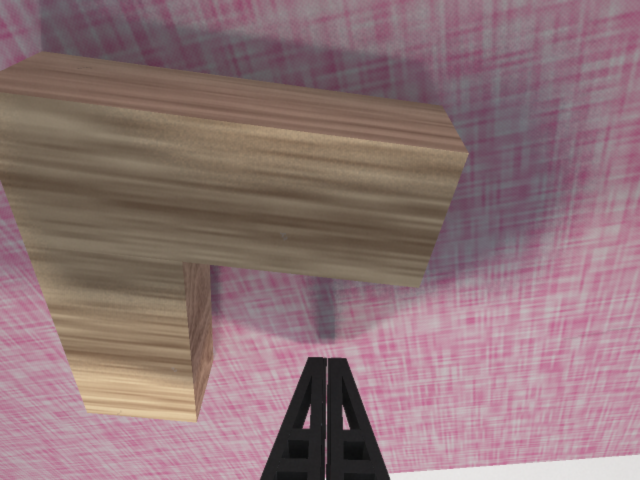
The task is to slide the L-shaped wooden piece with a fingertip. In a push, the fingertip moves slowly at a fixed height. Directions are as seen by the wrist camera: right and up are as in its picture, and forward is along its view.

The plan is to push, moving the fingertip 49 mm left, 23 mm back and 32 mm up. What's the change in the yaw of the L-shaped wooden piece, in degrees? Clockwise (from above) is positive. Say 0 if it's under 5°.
34

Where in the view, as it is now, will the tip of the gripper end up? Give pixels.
(103, 254)

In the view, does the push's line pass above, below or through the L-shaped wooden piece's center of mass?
Below it
